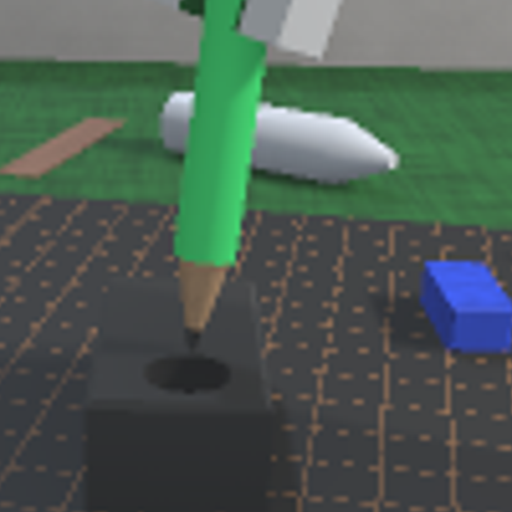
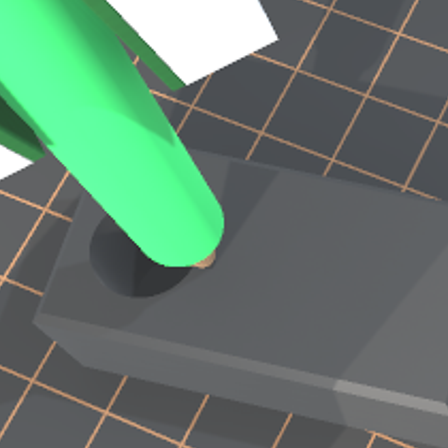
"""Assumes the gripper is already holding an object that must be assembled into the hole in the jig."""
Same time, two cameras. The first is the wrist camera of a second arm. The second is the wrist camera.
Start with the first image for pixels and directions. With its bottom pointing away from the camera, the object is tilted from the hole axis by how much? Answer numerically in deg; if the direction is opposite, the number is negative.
-5
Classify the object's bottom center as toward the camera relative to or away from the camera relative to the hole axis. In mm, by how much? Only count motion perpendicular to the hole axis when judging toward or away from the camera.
12.9 mm away
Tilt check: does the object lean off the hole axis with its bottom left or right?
left
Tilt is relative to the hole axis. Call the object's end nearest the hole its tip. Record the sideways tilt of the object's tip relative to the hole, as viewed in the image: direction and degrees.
Left, 6°
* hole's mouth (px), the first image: x=187, y=373
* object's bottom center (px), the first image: x=191, y=349
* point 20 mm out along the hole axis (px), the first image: x=189, y=288
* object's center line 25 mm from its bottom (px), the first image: x=206, y=244
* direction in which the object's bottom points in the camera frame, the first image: [-0.13, 0.94, 0.32]
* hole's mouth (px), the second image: x=144, y=246
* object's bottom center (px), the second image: x=209, y=265
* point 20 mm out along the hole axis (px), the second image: x=104, y=194
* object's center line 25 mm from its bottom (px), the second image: x=174, y=218
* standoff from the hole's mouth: 0.2 mm
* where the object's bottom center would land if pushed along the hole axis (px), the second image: x=210, y=265
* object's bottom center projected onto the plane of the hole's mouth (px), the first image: x=191, y=350
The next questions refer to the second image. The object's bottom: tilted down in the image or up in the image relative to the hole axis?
up
